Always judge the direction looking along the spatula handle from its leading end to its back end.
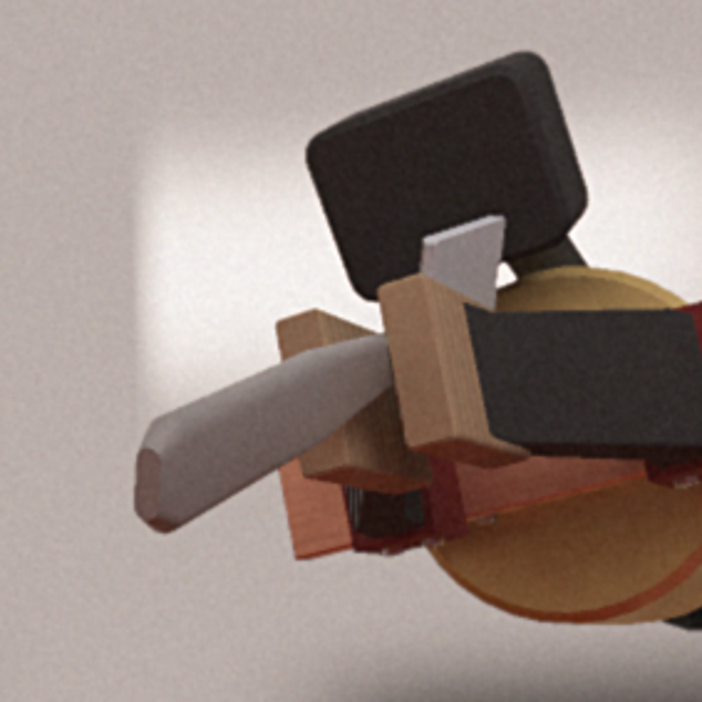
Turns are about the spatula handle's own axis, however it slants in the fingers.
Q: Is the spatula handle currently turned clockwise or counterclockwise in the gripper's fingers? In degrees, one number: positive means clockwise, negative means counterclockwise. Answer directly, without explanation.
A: 24
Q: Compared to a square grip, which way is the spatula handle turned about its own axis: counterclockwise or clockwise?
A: clockwise
